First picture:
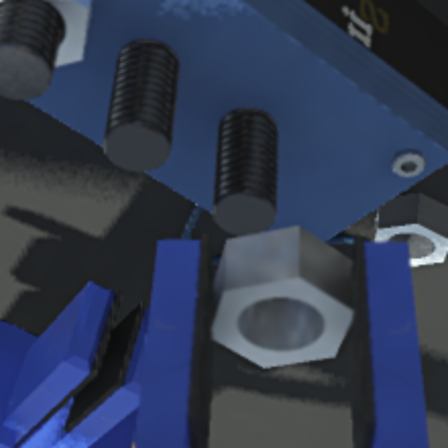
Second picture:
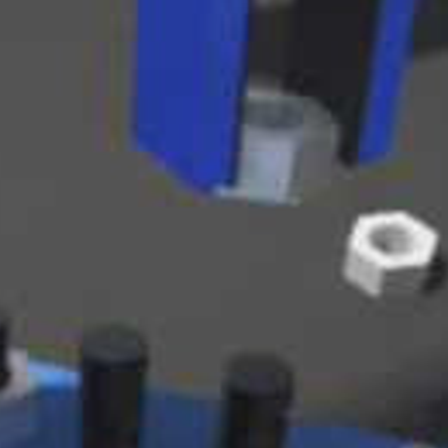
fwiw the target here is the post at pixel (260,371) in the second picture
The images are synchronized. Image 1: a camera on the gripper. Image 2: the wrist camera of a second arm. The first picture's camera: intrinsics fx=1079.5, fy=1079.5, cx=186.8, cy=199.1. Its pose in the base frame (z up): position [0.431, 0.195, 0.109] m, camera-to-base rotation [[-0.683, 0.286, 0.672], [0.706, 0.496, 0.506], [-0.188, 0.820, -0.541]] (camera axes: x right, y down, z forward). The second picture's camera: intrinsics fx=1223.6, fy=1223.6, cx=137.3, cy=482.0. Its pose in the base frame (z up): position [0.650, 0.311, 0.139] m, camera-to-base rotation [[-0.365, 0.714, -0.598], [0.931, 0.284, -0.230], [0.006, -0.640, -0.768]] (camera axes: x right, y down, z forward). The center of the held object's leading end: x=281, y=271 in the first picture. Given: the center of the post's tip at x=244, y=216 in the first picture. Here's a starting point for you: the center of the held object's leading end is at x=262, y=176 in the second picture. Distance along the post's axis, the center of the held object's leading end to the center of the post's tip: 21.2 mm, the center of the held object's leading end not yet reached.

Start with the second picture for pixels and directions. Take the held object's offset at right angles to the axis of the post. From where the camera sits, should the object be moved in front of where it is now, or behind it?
in front
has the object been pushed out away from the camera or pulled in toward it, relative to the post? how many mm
pushed out away from the camera, 14 mm
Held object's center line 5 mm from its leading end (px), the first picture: x=281, y=302
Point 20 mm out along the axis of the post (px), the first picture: x=239, y=325
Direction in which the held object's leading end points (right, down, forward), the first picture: [0.07, -0.72, 0.70]
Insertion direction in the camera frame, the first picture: [0.07, -0.74, 0.67]
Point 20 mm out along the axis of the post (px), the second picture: x=279, y=238
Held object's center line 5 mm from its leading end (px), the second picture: x=266, y=140
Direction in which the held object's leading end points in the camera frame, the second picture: [-0.04, 0.79, 0.61]
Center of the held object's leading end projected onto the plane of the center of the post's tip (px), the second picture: x=244, y=313
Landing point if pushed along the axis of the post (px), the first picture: x=282, y=153
